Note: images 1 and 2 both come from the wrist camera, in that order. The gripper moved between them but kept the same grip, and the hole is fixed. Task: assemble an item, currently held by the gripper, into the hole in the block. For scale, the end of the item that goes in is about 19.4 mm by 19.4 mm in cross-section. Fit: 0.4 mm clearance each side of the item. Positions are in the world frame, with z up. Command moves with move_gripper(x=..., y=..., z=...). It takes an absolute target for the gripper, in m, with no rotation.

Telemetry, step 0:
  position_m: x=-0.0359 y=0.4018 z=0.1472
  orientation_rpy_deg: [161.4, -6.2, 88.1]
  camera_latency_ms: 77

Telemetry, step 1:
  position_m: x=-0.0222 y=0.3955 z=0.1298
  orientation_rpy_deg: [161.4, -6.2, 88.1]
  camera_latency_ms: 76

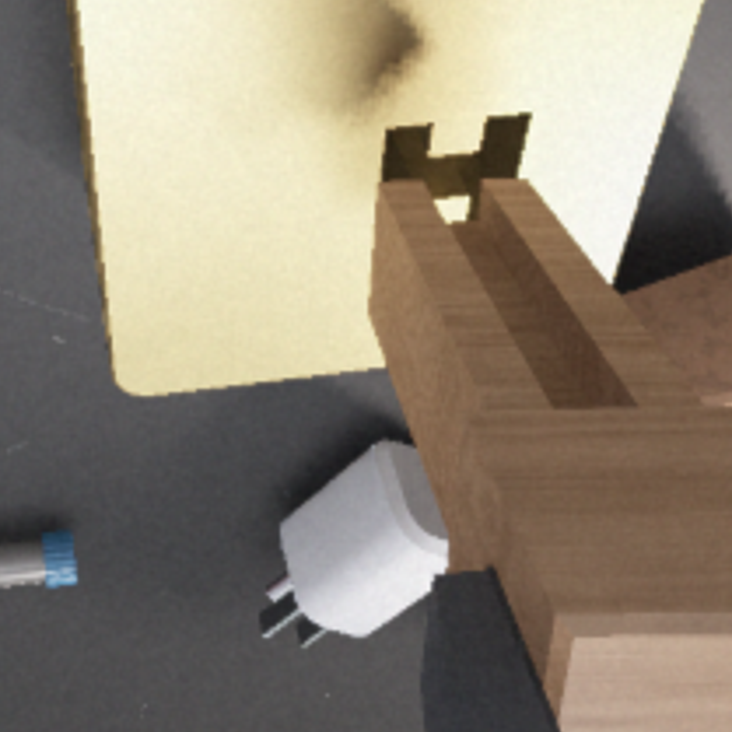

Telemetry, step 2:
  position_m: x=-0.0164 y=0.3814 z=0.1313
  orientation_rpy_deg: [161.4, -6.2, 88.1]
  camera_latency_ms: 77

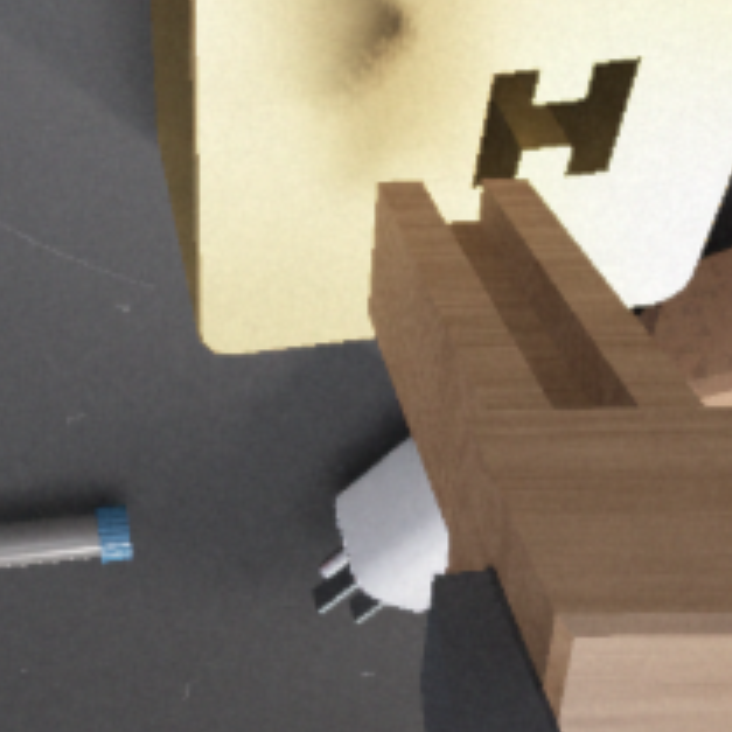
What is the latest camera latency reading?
77 ms

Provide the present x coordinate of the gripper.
-0.0164 m
